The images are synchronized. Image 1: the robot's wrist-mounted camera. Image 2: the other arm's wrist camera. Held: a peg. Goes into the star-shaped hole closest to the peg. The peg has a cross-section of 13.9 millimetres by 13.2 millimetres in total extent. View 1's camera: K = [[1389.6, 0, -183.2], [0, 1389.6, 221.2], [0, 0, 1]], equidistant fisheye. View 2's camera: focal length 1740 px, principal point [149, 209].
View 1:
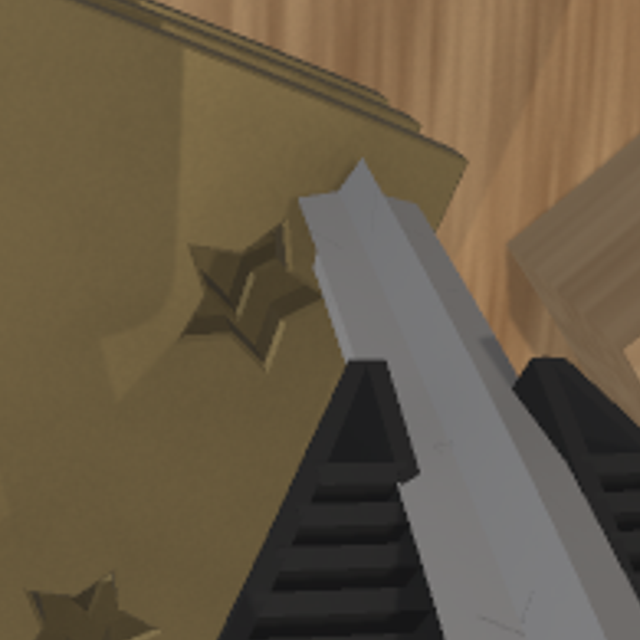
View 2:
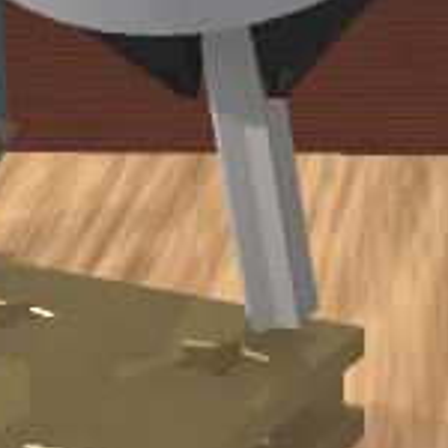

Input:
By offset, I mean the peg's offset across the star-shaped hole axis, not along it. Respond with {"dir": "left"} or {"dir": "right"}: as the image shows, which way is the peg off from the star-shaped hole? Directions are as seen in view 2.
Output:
{"dir": "right"}

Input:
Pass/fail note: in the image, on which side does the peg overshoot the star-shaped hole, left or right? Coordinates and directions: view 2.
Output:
Right

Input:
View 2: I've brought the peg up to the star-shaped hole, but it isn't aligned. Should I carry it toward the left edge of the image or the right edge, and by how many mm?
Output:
The left edge, 12.2 mm

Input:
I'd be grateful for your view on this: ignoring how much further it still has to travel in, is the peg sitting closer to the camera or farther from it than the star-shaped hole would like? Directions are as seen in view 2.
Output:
farther

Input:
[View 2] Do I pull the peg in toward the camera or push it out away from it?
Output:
Pull it in toward the camera, 8.5 mm.

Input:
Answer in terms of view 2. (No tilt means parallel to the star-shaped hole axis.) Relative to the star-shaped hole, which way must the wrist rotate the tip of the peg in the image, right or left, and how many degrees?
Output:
Left, 8 degrees

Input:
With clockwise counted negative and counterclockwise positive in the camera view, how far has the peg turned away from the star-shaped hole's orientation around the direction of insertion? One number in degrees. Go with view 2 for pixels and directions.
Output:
+20°

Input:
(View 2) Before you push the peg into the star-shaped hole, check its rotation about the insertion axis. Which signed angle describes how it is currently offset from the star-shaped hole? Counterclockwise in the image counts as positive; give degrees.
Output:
+20°

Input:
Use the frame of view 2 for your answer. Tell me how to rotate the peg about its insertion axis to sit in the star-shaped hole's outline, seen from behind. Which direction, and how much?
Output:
Clockwise, 20 degrees
